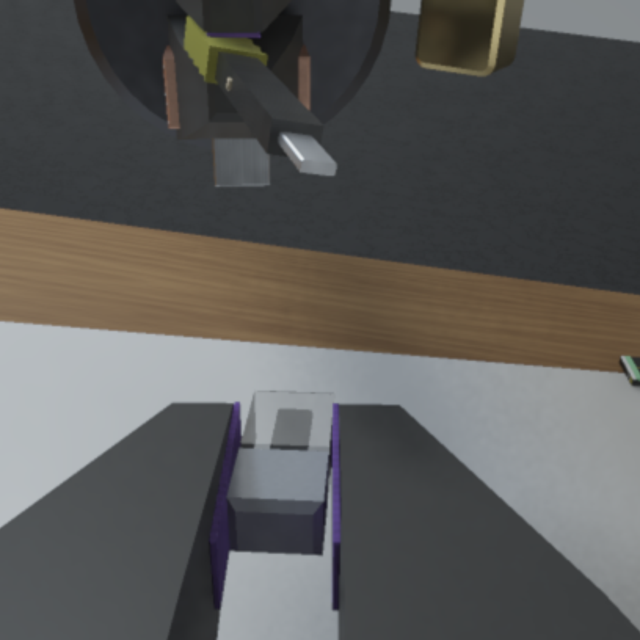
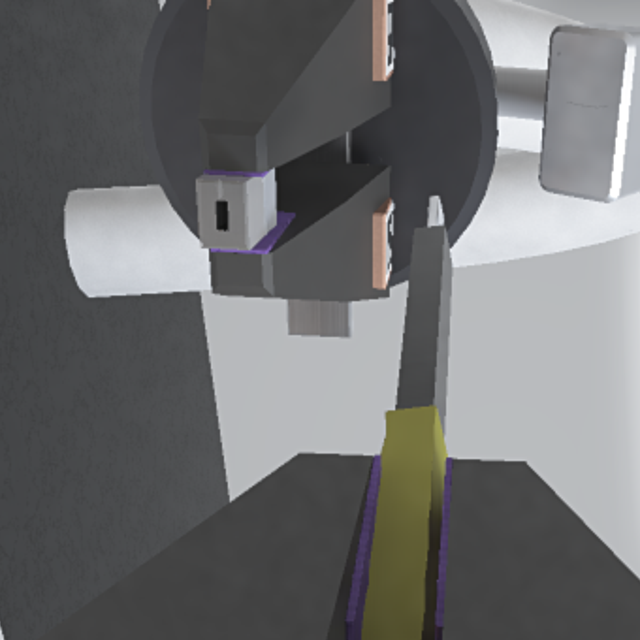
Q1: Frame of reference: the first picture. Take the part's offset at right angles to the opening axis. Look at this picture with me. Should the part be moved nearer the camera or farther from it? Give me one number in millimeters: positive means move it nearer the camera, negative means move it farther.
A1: -32.7 mm

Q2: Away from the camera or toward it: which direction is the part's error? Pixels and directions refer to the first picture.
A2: Toward the camera.

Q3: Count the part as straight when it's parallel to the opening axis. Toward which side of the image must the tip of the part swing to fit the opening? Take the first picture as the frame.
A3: Left

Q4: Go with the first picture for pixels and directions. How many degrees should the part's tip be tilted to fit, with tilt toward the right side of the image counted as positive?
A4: -18°
